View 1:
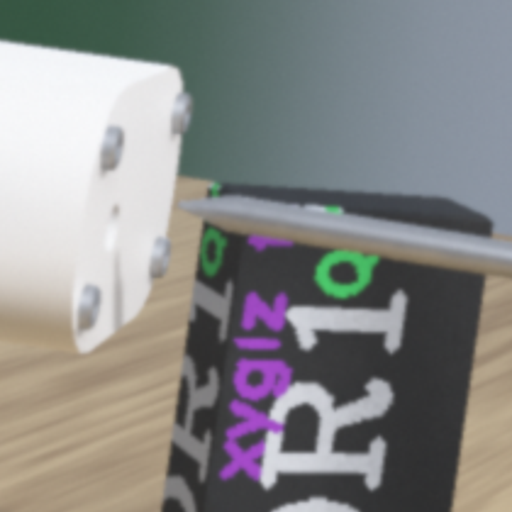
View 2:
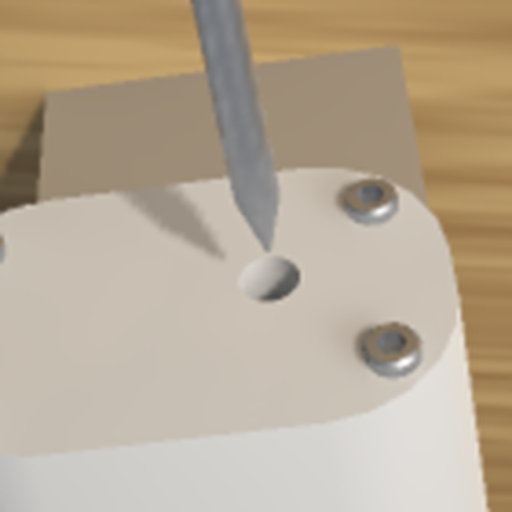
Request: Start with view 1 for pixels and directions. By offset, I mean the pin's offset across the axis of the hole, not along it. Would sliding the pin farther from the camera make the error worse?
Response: No

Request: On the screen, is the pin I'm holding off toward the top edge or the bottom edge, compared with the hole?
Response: top

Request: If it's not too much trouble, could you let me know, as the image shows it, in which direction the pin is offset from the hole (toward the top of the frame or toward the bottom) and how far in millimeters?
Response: Toward the top of the frame, 3.1 mm

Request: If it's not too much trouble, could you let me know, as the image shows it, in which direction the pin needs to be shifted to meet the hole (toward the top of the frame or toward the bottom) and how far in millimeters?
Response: Toward the bottom of the frame, 3.1 mm
